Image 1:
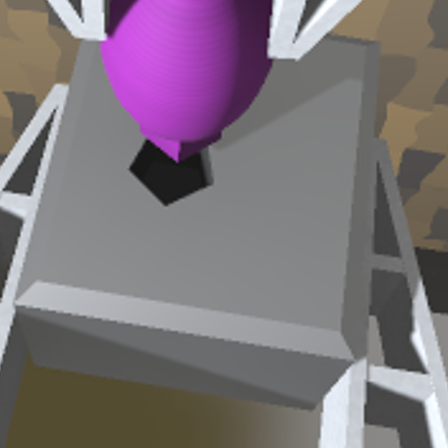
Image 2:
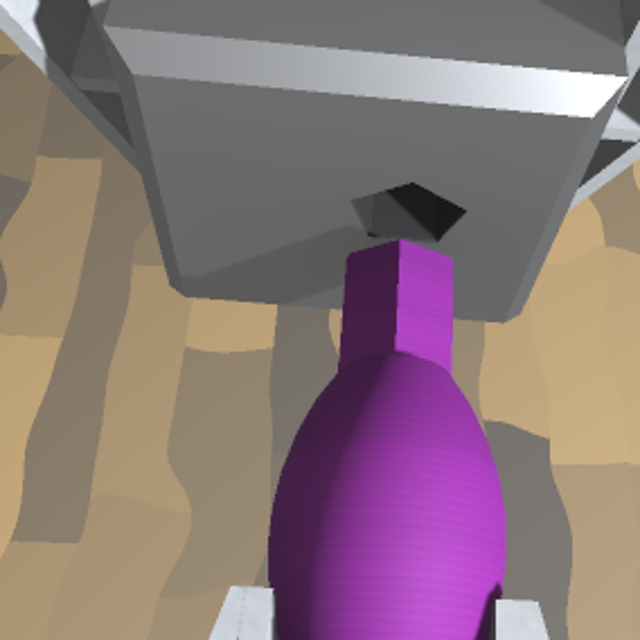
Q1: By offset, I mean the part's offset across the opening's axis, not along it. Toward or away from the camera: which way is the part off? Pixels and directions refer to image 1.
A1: Away from the camera

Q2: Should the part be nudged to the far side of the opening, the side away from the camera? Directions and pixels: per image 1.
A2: No

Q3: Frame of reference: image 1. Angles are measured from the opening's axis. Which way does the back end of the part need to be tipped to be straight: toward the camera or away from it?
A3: The back end needs to be tipped toward the camera.

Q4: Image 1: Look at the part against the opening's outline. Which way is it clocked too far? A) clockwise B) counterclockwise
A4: B
